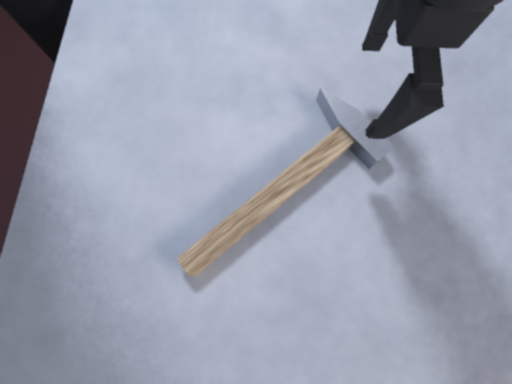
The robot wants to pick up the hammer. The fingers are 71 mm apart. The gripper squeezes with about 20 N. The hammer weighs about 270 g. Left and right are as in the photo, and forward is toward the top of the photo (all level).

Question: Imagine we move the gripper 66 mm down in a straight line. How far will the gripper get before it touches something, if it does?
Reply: About 31 mm
